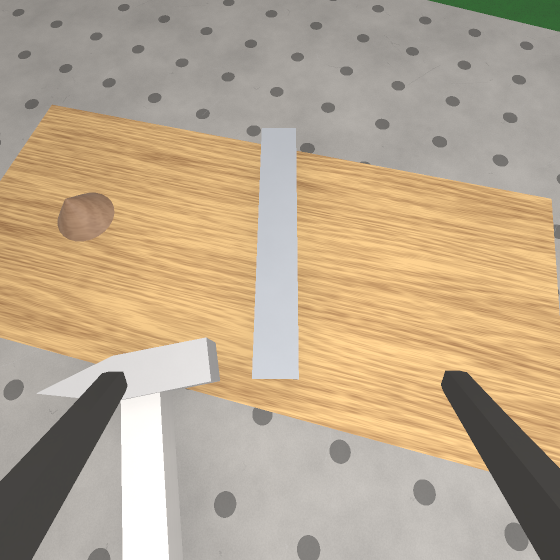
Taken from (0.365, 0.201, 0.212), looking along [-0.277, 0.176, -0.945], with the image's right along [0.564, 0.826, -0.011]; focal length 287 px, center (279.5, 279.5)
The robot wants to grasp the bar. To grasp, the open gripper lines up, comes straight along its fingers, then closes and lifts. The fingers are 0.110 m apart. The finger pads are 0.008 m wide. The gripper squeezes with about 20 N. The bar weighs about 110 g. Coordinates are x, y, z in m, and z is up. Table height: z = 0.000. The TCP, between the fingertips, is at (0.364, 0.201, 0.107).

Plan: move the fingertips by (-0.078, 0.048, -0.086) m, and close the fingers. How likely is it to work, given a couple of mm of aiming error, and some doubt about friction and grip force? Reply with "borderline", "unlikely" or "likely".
borderline

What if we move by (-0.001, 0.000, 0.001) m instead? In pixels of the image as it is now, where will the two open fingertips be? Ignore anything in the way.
(122, 375) and (441, 374)

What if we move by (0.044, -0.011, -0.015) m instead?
(172, 506) and (488, 506)
